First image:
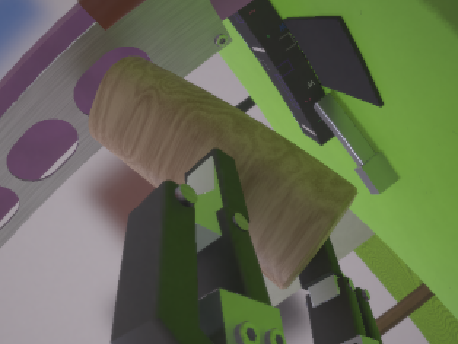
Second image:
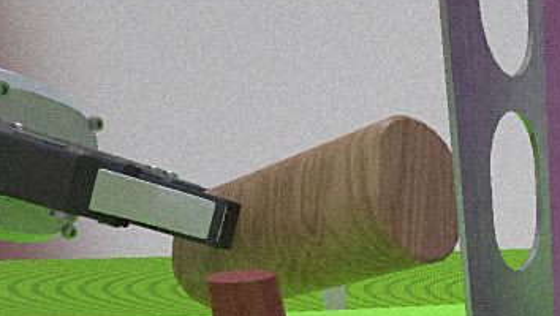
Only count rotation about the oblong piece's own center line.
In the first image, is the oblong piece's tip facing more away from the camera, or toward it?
away

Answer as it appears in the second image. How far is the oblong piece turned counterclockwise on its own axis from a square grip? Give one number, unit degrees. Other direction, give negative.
-16

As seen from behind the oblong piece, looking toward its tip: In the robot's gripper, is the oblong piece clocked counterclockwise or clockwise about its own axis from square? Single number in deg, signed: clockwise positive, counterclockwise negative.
-16

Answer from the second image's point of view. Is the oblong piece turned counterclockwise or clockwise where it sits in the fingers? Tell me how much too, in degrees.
16° clockwise
